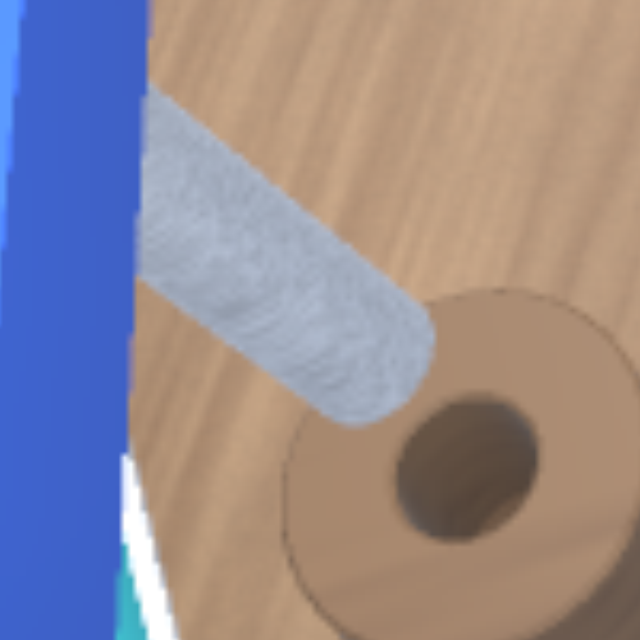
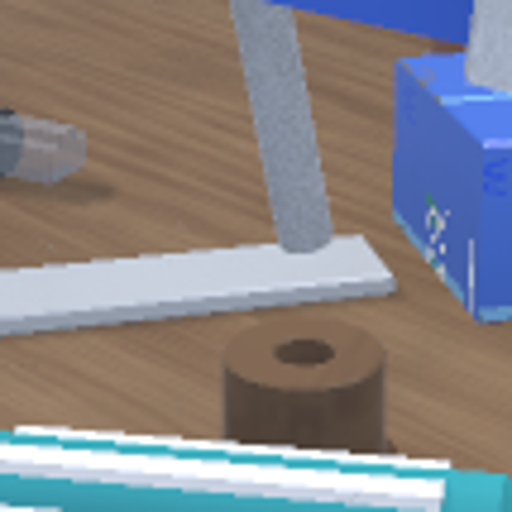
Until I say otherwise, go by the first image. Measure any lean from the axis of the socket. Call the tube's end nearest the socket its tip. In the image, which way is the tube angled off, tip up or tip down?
Tip down

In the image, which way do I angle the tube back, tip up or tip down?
Tip up

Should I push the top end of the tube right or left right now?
Right

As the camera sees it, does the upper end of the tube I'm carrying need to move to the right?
Yes

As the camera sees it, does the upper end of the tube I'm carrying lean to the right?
No
